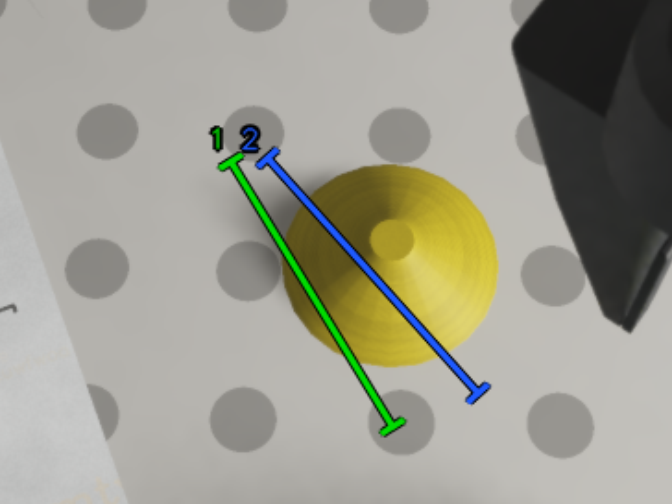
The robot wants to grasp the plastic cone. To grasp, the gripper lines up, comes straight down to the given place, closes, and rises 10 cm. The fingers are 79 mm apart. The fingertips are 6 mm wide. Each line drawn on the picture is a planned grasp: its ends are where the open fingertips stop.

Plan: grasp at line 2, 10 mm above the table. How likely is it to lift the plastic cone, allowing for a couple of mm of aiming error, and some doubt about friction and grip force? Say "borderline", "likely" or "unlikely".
unlikely
